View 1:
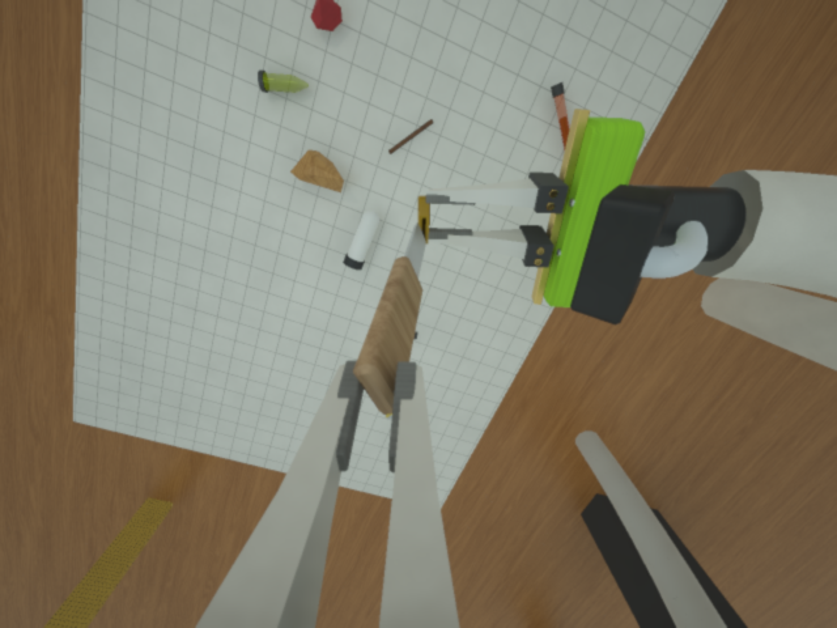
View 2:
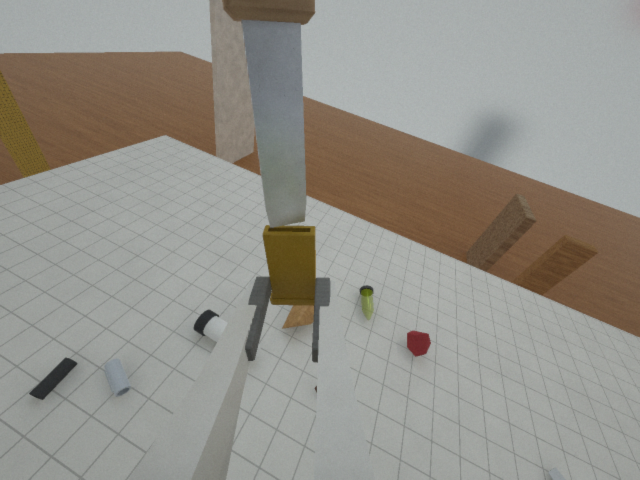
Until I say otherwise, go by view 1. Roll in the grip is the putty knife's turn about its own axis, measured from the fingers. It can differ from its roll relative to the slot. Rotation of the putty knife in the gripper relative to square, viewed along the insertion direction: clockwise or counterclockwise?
Counterclockwise

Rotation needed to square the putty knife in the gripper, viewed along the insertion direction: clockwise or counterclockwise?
Clockwise

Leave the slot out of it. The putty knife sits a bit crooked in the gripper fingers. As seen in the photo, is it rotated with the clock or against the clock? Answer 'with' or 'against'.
against

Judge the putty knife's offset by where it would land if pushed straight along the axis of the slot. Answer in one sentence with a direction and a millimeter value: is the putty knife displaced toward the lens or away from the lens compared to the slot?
It is displaced 0.8 mm away from the lens.

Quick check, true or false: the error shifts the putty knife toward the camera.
False

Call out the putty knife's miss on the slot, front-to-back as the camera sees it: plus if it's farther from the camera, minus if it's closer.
+0.8 mm

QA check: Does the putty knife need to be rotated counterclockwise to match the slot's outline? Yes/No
No

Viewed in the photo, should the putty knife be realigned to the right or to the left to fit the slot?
Right

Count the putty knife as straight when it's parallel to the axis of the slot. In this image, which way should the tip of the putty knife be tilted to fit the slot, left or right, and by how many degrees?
Left, 5 degrees

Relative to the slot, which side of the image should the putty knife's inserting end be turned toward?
Left
